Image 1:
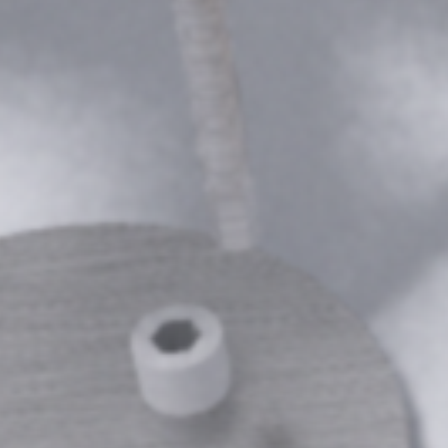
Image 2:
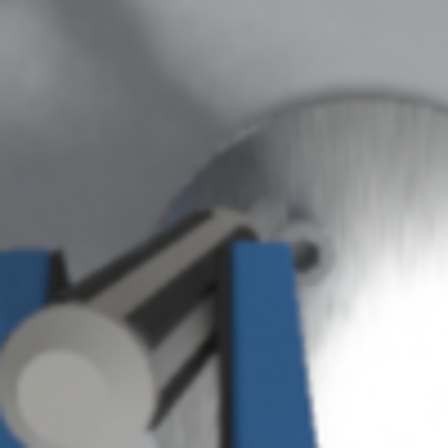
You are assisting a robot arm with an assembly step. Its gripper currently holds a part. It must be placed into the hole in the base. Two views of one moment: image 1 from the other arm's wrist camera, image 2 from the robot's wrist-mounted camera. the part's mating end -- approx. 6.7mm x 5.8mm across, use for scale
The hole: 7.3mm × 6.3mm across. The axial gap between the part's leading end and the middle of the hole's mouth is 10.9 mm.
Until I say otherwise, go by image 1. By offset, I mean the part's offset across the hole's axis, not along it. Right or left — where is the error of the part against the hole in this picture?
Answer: Right
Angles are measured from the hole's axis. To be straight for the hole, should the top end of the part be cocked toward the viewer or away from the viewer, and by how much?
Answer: Toward the viewer, 8.3°
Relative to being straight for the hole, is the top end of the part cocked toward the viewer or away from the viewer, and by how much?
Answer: Away from the viewer, 8.3°
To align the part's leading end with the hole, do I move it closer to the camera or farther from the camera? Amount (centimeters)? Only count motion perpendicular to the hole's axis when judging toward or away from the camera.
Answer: Closer, 0.43 cm
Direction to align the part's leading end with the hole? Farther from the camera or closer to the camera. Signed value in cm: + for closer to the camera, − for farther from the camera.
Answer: 0.43
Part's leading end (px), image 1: [237, 240]
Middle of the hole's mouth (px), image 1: [176, 336]
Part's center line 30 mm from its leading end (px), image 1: [206, 44]
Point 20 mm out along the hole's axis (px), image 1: [152, 227]
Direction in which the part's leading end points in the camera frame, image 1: [0.09, 0.83, 0.55]
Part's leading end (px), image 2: [272, 213]
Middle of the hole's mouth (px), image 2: [303, 256]
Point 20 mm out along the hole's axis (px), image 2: [307, 273]
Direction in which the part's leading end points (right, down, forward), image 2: [0.07, -0.20, 0.98]
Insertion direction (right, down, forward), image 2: [-0.08, -0.20, 0.98]
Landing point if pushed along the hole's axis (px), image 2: [271, 206]
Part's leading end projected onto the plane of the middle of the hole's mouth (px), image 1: [248, 299]
